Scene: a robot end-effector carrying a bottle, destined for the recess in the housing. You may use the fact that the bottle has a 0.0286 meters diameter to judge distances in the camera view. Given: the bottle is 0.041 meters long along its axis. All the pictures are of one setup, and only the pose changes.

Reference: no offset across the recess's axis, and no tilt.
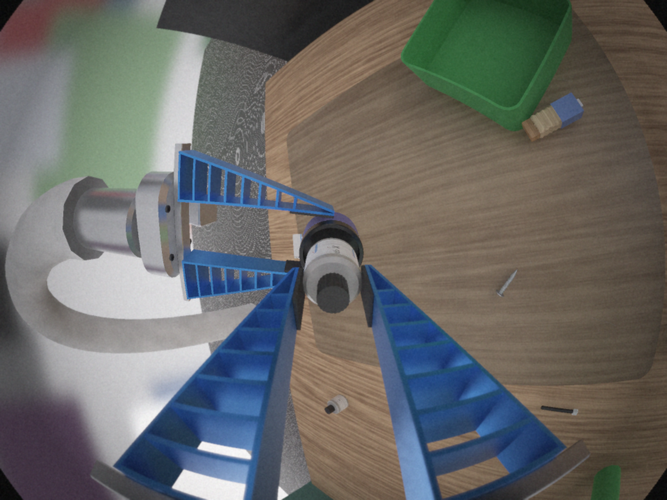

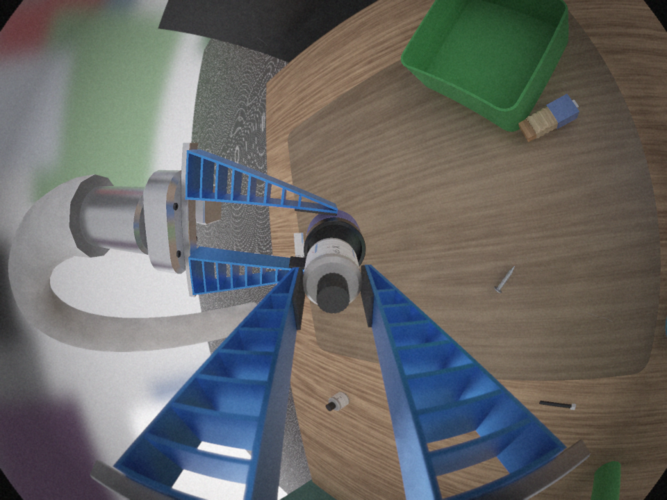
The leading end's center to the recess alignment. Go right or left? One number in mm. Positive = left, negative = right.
-2.3
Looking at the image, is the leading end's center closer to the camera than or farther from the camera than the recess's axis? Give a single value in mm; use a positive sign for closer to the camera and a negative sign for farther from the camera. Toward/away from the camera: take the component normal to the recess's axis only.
0.1
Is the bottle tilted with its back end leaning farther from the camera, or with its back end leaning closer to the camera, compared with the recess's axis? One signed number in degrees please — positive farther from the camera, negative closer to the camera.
0.0
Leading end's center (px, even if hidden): (331, 260)
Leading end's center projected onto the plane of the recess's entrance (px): (331, 251)

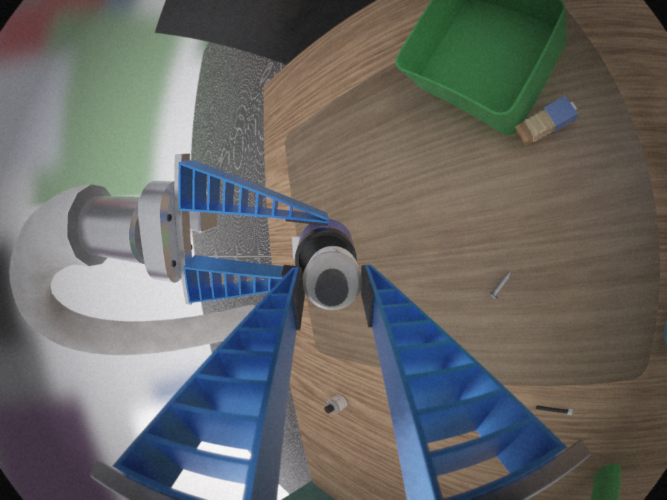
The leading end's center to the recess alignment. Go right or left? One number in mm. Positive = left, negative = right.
4.2
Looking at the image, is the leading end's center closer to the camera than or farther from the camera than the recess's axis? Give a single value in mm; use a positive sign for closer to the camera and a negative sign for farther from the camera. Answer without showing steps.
0.2
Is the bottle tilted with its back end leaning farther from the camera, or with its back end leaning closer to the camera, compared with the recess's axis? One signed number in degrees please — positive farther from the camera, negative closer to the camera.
-14.7
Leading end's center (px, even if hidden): (332, 270)
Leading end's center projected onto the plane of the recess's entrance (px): (332, 260)

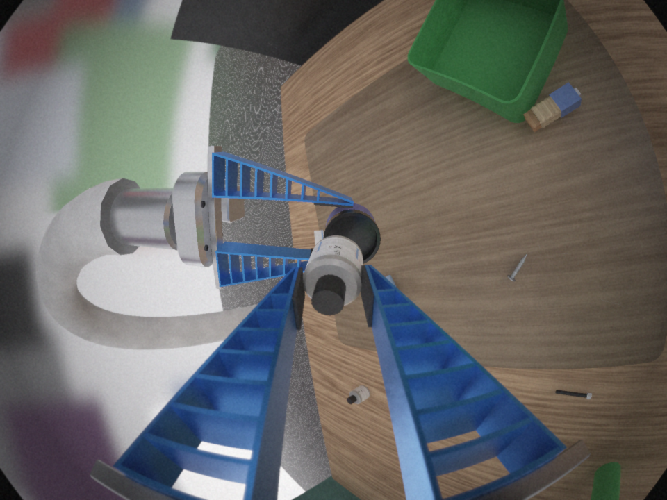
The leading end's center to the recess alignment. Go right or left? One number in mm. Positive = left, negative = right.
-9.0
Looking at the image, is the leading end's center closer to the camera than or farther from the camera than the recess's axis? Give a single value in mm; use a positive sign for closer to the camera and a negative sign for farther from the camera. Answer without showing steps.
0.7
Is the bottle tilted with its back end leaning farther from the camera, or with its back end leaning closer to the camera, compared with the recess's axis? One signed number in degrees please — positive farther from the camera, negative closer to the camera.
5.6
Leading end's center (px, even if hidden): (337, 256)
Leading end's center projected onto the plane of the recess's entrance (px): (338, 239)

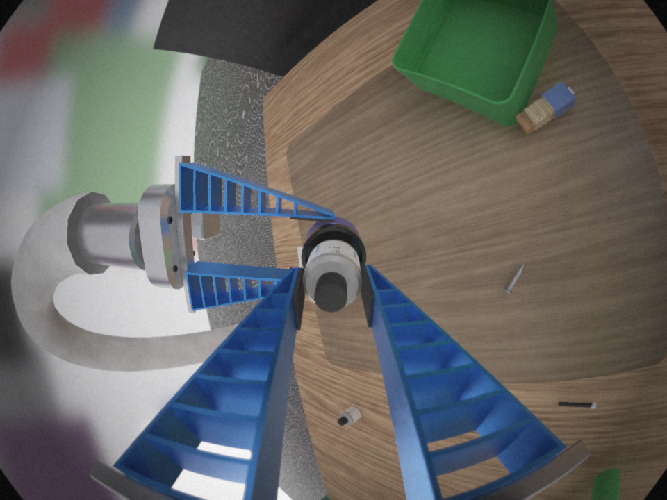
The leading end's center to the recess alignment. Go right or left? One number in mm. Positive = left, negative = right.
0.0
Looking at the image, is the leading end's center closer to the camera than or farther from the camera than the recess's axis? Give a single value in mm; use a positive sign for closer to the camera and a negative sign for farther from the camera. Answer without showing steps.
0.0
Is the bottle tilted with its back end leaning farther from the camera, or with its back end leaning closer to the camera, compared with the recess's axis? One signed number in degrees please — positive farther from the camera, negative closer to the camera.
0.2
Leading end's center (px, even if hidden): (334, 262)
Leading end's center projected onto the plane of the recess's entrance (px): (333, 258)

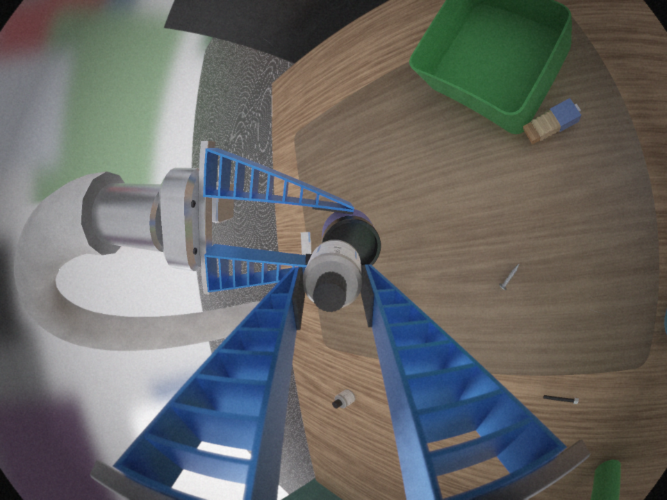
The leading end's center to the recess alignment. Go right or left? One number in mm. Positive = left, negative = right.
-10.9
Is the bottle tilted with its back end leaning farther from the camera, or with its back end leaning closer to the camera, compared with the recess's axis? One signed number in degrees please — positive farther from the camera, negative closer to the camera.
-4.5
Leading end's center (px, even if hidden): (335, 262)
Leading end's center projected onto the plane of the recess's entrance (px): (334, 249)

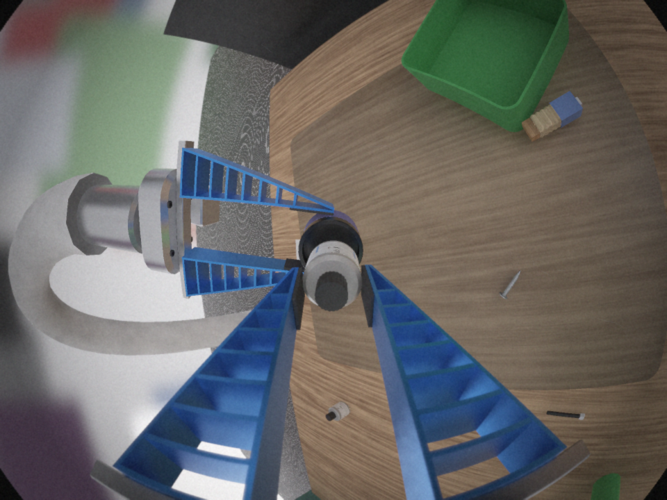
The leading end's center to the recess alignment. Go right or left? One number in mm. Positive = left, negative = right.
1.5
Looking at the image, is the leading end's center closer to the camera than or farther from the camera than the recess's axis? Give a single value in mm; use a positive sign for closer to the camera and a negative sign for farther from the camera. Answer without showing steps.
-4.6
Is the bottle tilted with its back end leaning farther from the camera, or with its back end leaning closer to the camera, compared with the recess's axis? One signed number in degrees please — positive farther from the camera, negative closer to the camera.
-2.8
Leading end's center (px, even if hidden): (333, 263)
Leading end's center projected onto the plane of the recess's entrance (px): (333, 258)

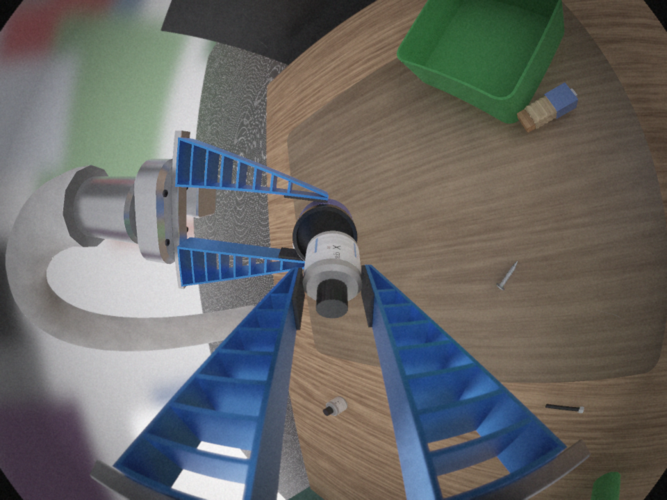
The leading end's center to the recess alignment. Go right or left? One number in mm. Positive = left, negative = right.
4.7
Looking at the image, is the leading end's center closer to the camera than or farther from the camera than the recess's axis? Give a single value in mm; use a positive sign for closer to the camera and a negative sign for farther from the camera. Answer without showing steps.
-2.7
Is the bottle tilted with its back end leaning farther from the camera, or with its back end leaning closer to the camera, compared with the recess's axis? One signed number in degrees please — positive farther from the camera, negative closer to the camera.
19.6
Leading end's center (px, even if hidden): (332, 249)
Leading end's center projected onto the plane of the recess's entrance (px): (332, 243)
